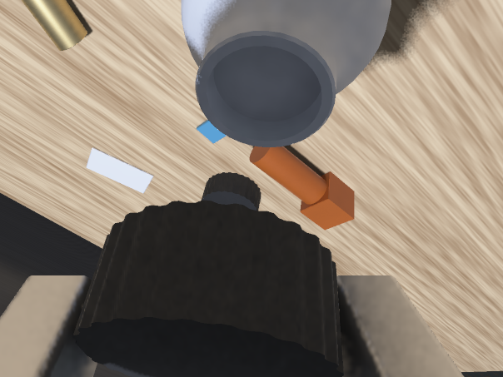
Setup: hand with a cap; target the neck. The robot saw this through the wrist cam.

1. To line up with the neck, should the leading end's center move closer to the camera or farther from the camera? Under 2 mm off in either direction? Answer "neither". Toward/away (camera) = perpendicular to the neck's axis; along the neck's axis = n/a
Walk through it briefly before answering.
Leading end at (217, 268), neck at (262, 98)
Gap along the axis ≈ 61.4 mm
Pushed straight on, it lands at (258, 95)
Its miss has a component of 2.9 px closer to the camera
Scale that way ≈ 2.61 px/mm
Offset = 2.9 / 2.61 = 1.1 mm
So: neither
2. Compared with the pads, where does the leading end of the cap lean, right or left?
Right
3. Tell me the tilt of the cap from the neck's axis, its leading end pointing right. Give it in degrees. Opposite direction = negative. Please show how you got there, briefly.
Leading end at (217, 268)
20 mm back along its center line: (205, 363)
If it were straight, that would be at (196, 361)
The difference has a component of 9.5 px right
At about 5.29 px/mm, that's 9.5 / 5.29 = 1.8 mm
Its rear end leans asin(1.8 / 20) = 5° that way, so its leading end points left
So: -5
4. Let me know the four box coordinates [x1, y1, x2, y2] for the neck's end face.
[197, 35, 332, 147]
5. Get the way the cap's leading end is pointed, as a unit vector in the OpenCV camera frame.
[0.13, -0.79, 0.60]
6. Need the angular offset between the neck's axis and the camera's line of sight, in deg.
38 deg
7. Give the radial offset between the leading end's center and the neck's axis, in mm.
1.9 mm
